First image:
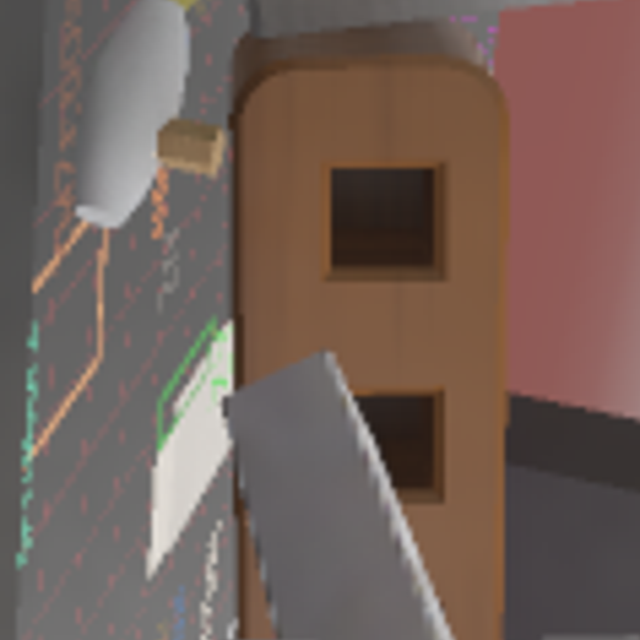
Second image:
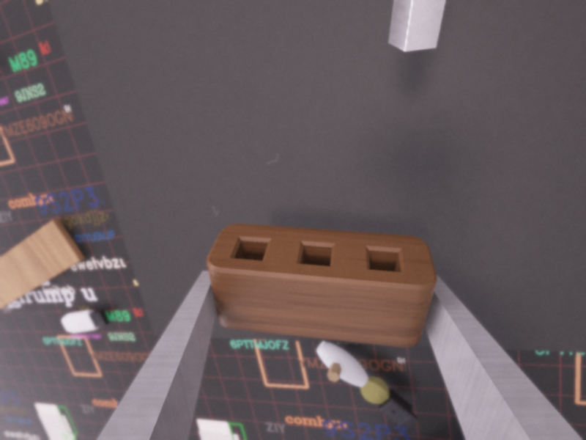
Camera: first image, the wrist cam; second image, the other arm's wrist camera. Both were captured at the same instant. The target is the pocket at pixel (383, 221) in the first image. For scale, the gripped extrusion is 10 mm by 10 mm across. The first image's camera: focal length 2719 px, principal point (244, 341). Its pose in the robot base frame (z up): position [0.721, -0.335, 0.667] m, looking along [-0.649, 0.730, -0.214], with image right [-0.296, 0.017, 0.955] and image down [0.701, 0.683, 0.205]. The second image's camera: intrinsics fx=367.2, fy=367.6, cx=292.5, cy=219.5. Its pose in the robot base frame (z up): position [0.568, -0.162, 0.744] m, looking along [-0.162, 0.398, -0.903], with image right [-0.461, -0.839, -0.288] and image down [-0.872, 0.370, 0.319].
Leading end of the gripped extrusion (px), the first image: (298, 425)
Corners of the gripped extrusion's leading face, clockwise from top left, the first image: (217, 399), (328, 347), (378, 451), (268, 503)
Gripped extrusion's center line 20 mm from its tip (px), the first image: (323, 505)
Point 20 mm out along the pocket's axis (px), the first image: (394, 267)
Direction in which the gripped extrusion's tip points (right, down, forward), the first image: [-0.08, -0.27, 0.96]
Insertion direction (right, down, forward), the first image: [0.00, -0.27, 0.96]
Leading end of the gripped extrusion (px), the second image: (411, 44)
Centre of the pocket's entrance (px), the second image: (384, 258)
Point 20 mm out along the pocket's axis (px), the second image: (392, 213)
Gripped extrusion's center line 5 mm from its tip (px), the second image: (415, 25)
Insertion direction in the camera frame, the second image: [0.02, 0.82, 0.58]
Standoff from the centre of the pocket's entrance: 70.3 mm
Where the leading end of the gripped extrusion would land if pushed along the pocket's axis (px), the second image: (381, 240)
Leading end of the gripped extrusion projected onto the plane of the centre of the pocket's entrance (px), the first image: (282, 228)
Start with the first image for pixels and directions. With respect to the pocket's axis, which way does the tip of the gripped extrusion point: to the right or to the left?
Left
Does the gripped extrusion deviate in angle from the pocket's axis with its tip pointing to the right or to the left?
Left
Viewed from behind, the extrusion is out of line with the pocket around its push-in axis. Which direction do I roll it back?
Clockwise
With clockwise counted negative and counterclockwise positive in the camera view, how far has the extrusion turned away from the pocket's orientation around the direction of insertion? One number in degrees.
+24°
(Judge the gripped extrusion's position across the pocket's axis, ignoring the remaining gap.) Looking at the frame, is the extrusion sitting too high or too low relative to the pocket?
Too low
